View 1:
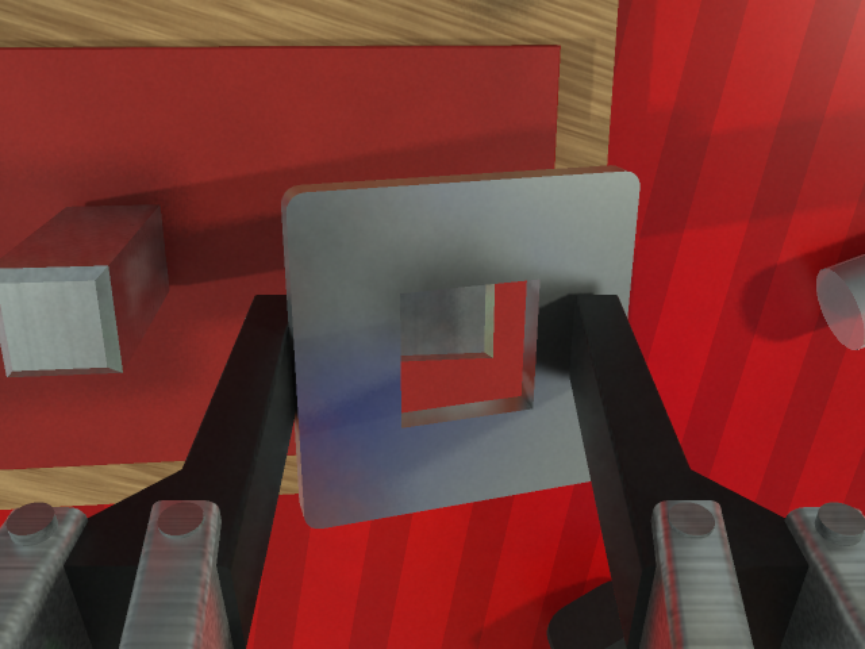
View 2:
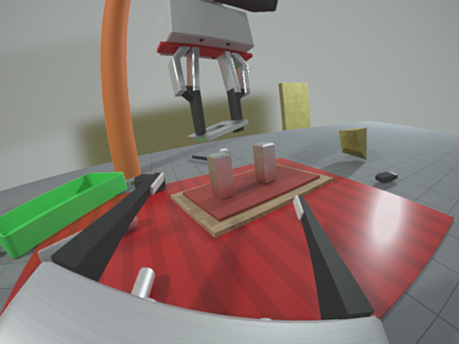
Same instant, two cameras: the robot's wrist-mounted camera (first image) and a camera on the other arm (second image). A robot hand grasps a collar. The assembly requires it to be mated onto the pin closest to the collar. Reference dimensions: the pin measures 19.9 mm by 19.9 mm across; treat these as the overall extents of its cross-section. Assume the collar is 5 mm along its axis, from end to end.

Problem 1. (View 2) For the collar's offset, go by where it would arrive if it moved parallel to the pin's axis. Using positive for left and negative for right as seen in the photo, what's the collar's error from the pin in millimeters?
-2.0 mm
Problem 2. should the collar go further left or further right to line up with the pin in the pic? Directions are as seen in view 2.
further left
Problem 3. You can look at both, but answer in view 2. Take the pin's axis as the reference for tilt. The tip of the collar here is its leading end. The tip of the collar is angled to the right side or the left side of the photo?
It is angled to the right side.
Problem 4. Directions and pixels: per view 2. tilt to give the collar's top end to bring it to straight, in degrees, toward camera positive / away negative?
-4°
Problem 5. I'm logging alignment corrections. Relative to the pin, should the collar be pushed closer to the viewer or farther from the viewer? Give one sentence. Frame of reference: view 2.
It should be pushed farther from the viewer.
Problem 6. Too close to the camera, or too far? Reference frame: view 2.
Too close.
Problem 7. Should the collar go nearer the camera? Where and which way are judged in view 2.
No
